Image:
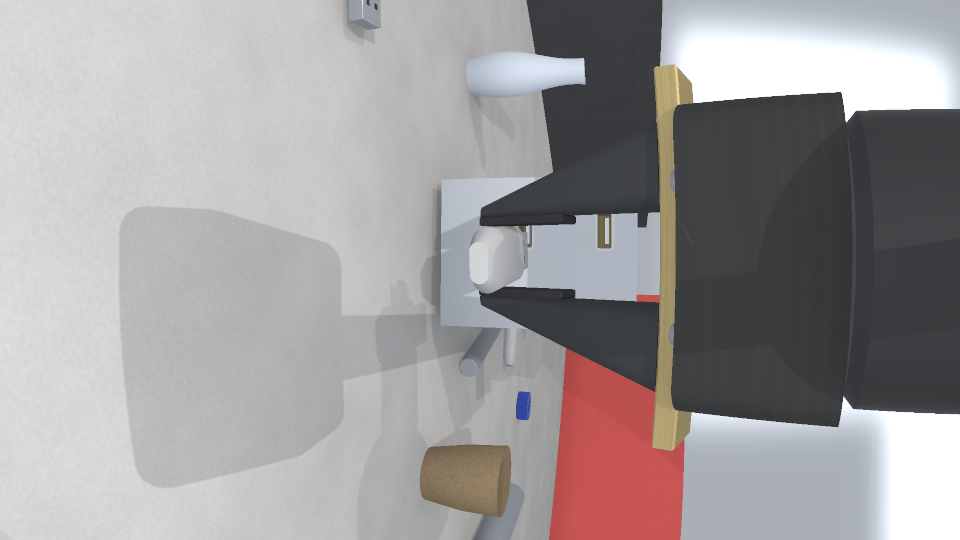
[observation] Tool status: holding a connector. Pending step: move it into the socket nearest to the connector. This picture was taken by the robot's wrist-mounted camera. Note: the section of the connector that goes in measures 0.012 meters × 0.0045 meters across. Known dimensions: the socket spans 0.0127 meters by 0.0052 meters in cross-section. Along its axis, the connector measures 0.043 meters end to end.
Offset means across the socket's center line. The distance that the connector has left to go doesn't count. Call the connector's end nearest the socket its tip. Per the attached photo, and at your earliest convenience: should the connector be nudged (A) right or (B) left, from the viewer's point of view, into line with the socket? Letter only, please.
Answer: B
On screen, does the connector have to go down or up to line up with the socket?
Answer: Up
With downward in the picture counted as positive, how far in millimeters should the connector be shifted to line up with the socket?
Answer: -8 mm
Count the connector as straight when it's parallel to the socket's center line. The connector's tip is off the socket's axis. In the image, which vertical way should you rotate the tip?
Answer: Down
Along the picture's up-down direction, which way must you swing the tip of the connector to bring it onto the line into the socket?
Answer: Downward
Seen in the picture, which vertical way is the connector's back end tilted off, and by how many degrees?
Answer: Down, 5°
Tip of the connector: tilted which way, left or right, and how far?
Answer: 6° to the right
